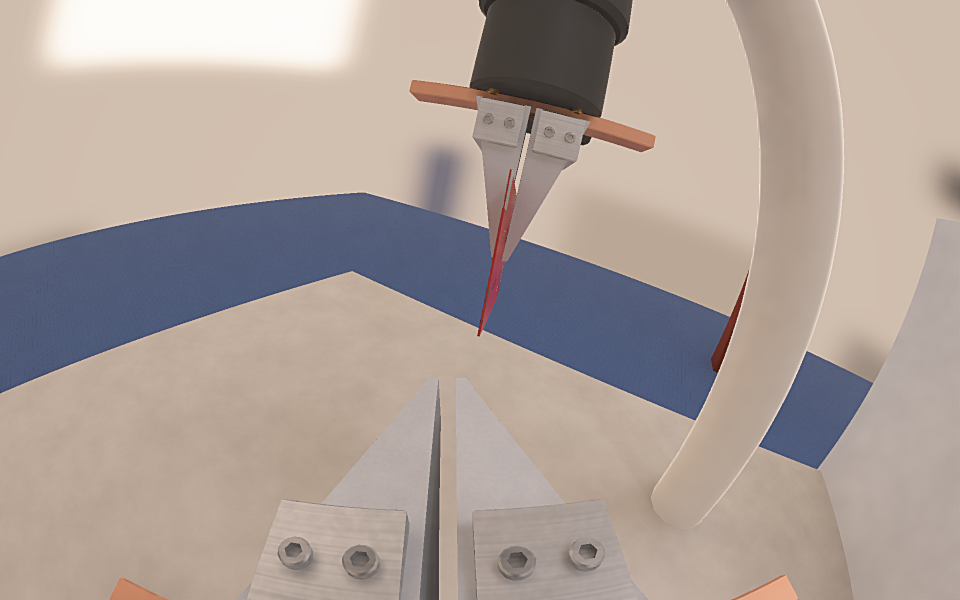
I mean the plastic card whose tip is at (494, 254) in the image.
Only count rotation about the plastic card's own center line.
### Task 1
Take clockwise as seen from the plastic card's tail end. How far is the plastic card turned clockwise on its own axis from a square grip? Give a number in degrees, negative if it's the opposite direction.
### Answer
+2

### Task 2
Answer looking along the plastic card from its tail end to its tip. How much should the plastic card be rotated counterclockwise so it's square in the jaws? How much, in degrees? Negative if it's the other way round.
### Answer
+2
